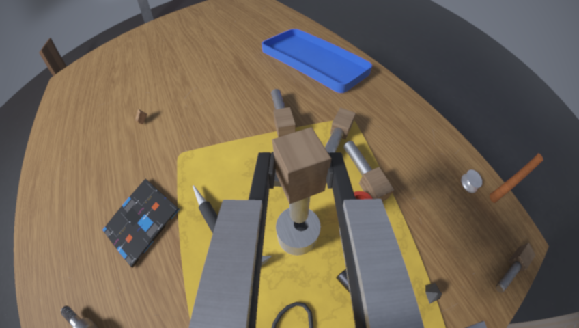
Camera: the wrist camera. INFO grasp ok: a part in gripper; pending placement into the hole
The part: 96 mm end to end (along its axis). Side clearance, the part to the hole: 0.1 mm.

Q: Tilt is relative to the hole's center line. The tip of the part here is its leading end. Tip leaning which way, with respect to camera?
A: Toward the camera.

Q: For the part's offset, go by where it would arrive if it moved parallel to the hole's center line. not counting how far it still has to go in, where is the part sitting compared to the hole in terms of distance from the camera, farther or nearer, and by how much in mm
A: nearer, 7.3 mm

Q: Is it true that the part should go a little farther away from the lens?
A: Yes

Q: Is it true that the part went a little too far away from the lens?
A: No

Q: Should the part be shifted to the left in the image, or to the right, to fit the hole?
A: It should be shifted to the right.
